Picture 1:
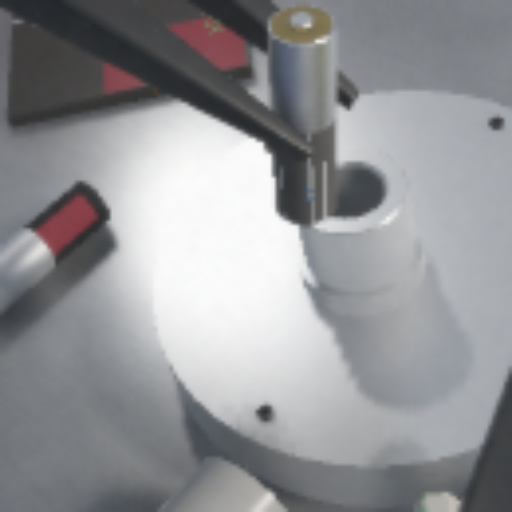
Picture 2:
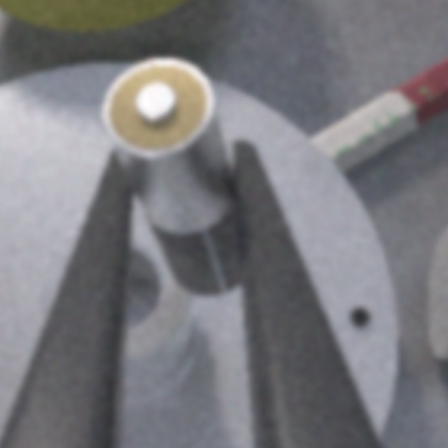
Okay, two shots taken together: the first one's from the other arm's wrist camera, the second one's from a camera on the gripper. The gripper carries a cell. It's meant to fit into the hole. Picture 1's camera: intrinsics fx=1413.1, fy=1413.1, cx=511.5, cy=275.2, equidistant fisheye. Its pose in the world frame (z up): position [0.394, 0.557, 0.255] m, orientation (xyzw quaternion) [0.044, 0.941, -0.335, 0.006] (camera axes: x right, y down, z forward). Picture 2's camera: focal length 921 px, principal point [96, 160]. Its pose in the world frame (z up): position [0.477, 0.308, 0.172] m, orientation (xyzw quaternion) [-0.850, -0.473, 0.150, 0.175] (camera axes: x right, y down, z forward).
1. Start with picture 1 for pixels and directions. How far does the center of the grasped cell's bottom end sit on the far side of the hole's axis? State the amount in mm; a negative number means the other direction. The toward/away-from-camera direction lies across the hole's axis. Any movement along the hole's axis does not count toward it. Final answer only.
-13.5
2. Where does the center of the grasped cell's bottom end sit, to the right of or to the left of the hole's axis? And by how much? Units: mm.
Left, 10.7 mm
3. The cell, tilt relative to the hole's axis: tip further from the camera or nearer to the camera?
Nearer
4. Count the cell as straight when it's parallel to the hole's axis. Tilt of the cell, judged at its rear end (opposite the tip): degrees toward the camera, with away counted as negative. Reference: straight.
-4.5°
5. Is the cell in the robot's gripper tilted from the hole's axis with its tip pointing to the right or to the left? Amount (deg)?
Left, 8.1 deg
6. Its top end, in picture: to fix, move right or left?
left
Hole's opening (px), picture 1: [349, 190]
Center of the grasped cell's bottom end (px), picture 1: [305, 205]
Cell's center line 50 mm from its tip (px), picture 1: [301, 23]
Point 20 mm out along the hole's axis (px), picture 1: [338, 131]
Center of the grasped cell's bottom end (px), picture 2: [210, 259]
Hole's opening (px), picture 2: [115, 286]
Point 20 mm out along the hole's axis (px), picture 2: [106, 248]
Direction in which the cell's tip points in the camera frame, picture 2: [0.24, 0.48, 0.84]
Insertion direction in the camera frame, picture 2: [0.09, 0.44, 0.89]
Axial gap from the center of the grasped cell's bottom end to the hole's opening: 12.1 mm
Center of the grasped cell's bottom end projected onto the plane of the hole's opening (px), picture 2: [208, 281]
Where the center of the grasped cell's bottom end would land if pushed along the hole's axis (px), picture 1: [313, 240]
